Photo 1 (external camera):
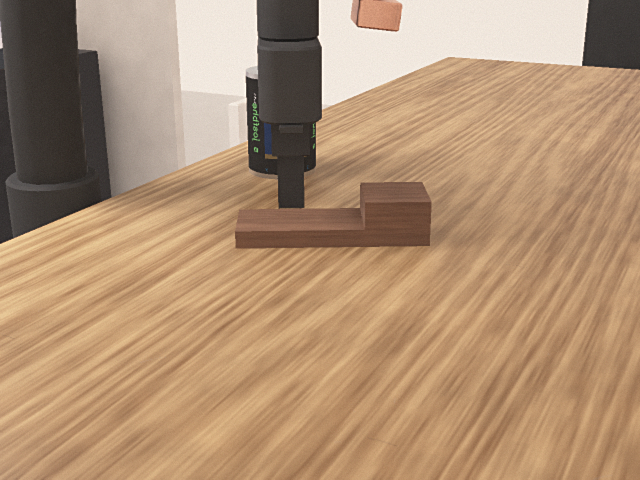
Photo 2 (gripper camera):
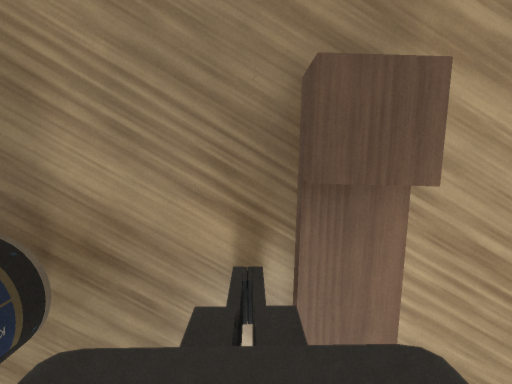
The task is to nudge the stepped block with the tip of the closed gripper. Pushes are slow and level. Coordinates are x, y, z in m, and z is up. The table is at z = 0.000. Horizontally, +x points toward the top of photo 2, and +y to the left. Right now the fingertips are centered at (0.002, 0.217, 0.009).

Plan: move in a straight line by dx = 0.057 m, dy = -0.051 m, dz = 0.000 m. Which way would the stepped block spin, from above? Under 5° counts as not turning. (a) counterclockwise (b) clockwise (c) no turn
c

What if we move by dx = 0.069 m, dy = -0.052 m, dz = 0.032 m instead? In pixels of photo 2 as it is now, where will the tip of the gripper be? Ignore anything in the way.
(366, 167)

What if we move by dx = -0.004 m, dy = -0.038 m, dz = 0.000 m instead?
(315, 293)

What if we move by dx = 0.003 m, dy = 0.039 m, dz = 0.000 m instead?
(179, 282)

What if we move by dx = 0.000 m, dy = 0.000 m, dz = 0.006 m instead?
(247, 291)

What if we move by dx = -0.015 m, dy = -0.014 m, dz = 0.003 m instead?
(273, 315)
